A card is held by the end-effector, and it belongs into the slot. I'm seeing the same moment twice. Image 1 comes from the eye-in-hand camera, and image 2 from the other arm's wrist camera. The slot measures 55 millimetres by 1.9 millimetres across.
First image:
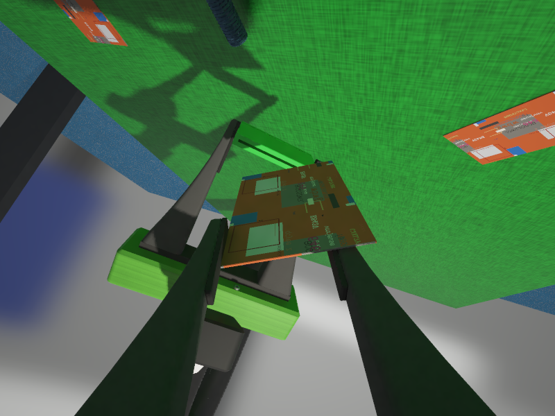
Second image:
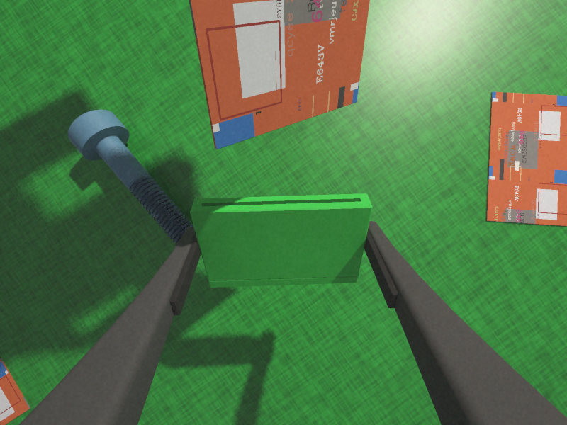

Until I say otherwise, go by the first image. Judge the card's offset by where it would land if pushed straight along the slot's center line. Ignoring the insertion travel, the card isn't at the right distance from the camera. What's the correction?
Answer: Move it farther from the camera.
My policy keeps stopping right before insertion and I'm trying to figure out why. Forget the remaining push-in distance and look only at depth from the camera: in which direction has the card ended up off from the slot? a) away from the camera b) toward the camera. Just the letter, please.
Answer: b
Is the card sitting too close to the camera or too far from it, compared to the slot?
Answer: Too close
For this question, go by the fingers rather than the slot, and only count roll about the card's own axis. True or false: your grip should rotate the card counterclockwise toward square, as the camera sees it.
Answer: False
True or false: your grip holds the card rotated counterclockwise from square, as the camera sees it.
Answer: True
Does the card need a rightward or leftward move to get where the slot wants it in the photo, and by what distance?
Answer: Leftward, 6.4 mm
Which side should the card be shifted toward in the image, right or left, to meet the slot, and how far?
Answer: Left, 6.4 mm
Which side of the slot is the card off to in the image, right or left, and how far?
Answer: Right, 6.4 mm
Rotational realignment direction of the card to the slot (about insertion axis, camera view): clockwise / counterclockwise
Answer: clockwise
